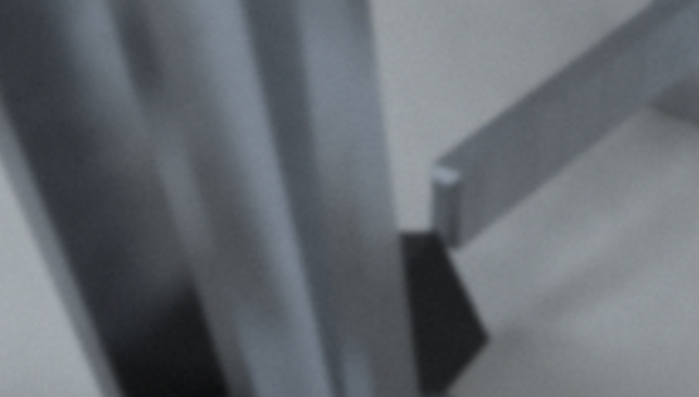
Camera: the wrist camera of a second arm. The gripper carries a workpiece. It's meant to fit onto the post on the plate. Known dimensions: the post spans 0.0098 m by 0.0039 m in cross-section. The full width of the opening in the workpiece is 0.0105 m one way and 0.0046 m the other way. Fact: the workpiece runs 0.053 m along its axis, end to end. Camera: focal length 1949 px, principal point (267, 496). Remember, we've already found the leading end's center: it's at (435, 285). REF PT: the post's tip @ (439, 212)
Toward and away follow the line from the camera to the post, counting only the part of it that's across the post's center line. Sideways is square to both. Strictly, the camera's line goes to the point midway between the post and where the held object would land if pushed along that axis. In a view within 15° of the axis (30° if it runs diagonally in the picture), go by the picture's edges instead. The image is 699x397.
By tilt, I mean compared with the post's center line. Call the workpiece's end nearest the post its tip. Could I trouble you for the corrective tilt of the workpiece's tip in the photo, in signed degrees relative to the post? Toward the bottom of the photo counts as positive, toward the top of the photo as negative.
+8°

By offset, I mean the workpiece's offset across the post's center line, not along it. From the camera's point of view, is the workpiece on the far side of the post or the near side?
The far side

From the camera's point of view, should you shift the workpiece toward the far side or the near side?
The near side

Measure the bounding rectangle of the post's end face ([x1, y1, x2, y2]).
[430, 178, 448, 245]

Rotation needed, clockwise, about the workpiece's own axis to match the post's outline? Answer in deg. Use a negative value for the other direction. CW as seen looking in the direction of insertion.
24

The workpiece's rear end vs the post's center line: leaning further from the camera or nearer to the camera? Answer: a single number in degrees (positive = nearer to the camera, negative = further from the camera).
-4

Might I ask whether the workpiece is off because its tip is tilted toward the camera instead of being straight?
Yes

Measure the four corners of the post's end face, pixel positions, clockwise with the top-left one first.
(433, 178), (448, 184), (445, 245), (430, 239)

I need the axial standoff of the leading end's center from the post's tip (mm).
4.6 mm

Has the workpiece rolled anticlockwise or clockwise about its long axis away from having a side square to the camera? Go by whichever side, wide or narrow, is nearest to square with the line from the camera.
clockwise

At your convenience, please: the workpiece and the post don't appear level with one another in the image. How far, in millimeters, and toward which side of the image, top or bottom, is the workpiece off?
Toward the bottom, 6.0 mm

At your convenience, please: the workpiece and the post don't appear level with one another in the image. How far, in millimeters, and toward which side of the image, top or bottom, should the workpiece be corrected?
Toward the top, 6.0 mm

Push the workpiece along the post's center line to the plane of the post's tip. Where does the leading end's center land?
(459, 266)
